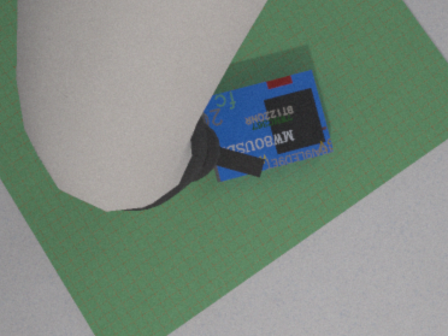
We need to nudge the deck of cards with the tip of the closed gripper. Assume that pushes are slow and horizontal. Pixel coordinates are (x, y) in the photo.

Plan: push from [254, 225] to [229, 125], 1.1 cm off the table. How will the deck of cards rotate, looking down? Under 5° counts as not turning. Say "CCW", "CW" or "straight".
CW

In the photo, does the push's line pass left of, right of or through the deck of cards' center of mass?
Left of it

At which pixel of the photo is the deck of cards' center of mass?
[265, 125]
